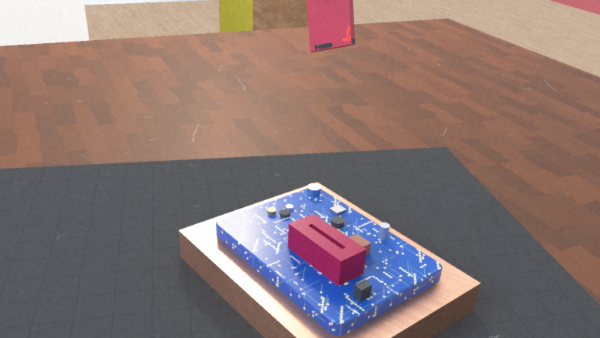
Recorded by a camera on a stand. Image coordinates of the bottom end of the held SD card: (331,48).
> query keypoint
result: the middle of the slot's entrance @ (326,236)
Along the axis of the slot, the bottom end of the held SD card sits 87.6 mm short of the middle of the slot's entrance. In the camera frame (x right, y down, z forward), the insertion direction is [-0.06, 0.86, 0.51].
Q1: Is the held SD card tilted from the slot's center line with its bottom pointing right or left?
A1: right
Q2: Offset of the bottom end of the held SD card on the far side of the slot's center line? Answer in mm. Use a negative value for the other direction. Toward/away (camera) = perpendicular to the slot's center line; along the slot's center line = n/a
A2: -0.3
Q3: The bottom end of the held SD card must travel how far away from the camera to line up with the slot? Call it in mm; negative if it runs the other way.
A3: 0.3
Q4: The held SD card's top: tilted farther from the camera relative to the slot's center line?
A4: yes
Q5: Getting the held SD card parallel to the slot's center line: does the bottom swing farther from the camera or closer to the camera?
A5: farther
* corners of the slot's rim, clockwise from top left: (308,225), (312,223), (346,247), (342,249)
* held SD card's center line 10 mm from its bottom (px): (330,22)
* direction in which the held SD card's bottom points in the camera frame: [0.07, 0.98, 0.17]
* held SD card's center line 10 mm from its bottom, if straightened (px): (333,22)
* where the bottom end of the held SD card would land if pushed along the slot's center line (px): (318,235)
